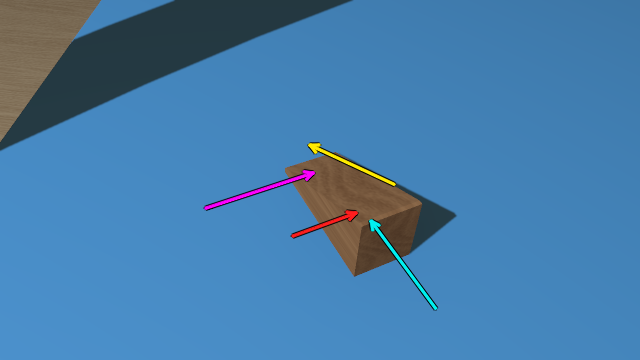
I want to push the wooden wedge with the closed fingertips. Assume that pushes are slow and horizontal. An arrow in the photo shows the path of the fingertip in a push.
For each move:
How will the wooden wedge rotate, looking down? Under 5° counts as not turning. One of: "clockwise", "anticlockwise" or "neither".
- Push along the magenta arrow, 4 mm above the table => clockwise
